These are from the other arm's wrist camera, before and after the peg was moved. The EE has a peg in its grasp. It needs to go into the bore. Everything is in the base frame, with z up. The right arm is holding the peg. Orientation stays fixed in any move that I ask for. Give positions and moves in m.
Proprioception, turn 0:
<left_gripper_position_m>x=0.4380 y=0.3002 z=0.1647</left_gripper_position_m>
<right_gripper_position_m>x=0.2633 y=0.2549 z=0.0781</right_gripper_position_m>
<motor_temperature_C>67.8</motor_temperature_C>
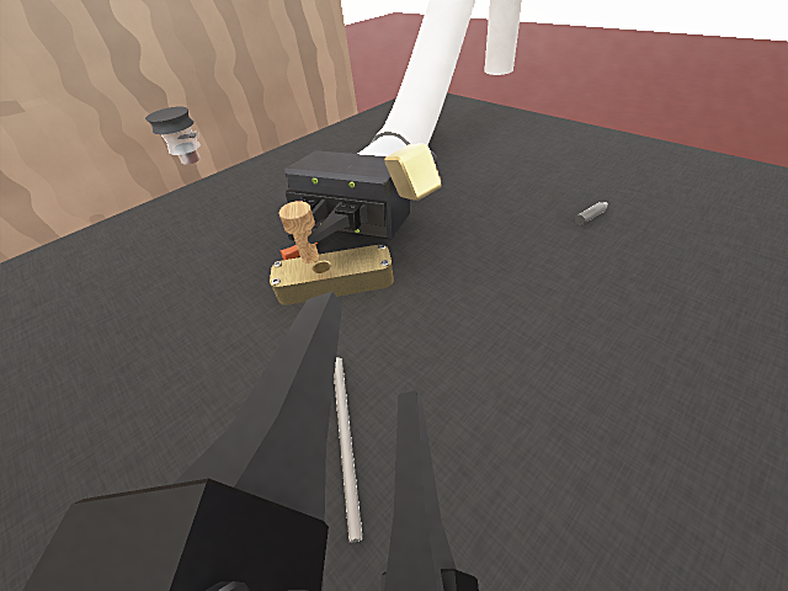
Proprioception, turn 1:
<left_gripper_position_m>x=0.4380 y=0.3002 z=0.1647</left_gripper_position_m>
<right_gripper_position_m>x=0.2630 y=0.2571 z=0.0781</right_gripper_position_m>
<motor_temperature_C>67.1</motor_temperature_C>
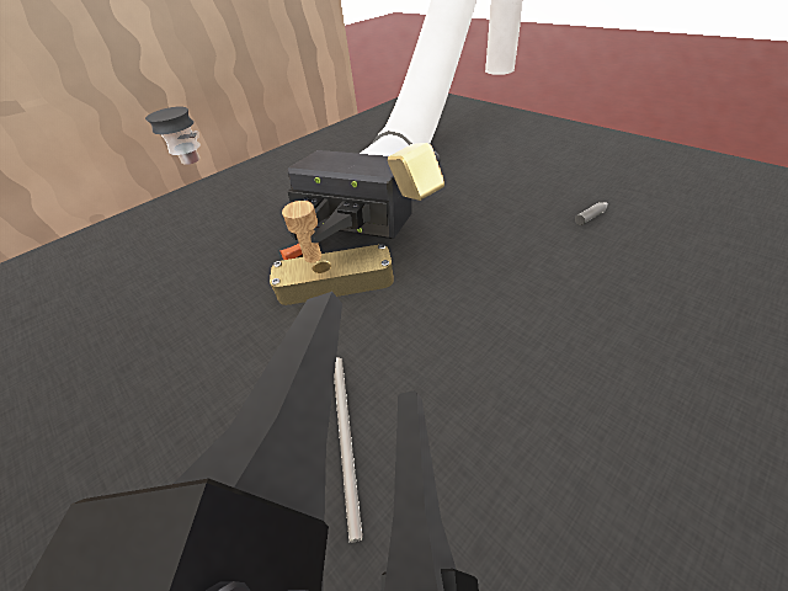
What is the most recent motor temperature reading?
67.1 C
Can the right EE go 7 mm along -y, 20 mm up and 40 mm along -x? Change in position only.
x=-0.0400 y=-0.0070 z=0.0200
